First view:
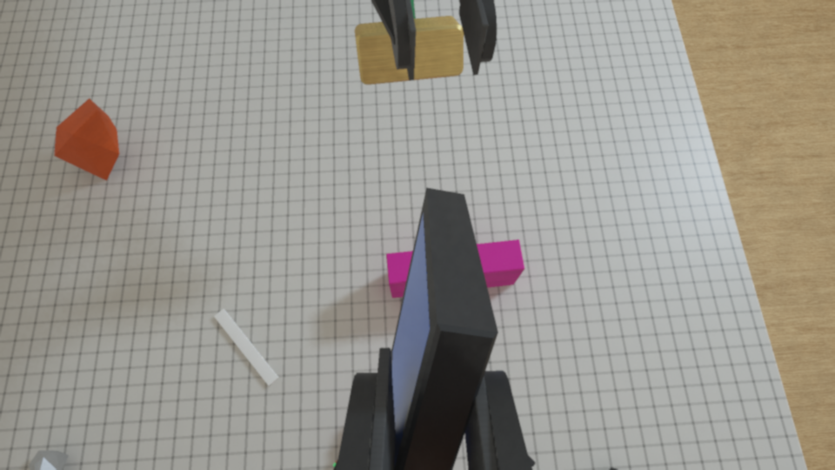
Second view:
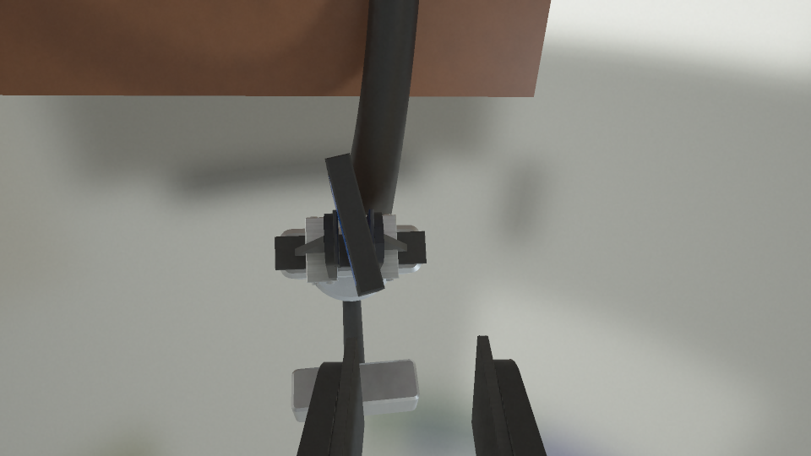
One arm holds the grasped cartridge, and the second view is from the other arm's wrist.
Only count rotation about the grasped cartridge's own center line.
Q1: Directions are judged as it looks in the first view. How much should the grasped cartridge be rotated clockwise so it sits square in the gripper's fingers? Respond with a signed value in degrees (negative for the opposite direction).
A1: -12

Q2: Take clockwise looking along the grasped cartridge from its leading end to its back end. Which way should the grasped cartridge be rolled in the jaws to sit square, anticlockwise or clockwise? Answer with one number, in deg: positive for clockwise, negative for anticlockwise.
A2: 12

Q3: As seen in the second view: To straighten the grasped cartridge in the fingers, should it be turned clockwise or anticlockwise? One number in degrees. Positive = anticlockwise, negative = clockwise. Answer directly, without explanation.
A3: -12
